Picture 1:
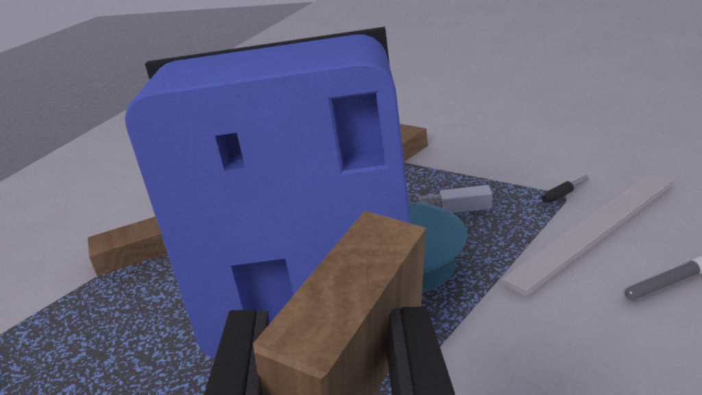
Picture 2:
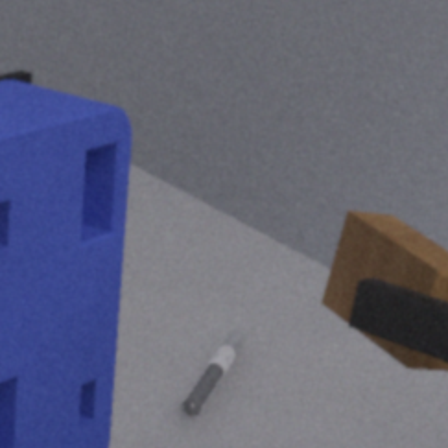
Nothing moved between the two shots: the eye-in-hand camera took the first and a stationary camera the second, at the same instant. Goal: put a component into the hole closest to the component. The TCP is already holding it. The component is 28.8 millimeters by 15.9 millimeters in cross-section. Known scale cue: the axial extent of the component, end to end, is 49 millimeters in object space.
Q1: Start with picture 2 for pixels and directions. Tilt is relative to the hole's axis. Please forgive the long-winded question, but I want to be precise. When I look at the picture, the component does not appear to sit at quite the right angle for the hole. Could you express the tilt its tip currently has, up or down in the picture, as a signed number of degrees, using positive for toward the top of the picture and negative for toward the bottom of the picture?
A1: +11.8°

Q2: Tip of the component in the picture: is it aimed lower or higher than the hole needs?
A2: higher

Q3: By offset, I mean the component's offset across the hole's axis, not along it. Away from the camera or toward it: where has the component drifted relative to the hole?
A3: Away from it

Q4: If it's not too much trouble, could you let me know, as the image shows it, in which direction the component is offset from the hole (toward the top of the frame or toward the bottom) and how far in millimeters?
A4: Toward the top of the frame, 2.3 mm

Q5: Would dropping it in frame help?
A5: Yes

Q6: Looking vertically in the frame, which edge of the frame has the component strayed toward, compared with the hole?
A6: The top edge

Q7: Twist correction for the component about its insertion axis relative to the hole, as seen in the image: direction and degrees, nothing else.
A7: counterclockwise 8.4°

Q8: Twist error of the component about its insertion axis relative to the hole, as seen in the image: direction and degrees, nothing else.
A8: clockwise 8.4°

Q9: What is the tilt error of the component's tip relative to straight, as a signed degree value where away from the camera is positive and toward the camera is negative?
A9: +26.8°

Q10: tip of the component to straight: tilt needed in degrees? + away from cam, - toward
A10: -26.8°

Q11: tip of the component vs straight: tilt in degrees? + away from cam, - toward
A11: +26.8°
